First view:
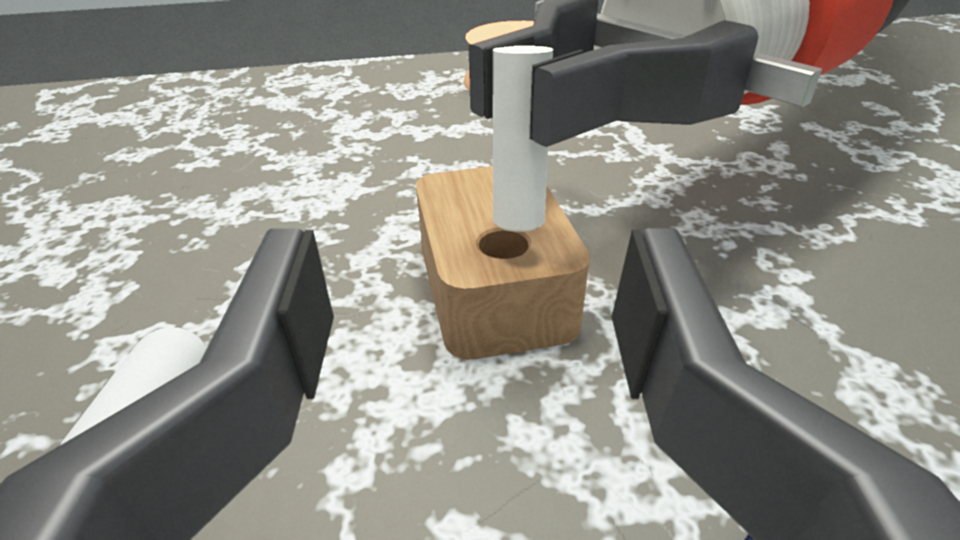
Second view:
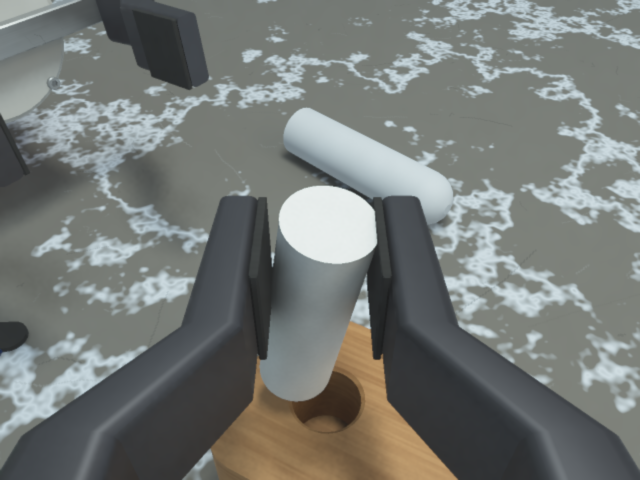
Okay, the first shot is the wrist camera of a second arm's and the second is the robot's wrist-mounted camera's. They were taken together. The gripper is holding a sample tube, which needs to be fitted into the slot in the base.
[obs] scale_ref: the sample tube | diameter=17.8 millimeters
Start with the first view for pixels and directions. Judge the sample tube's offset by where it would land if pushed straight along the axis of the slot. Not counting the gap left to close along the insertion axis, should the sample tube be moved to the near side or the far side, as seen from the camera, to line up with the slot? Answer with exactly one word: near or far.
far
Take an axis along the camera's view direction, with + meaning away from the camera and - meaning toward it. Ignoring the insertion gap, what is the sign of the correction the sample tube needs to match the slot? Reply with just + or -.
+
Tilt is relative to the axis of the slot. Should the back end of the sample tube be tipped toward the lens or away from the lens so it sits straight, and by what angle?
Toward the lens, 11°
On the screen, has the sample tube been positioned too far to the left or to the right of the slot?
It has been positioned too far to the right.
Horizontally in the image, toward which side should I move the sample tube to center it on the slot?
The left.
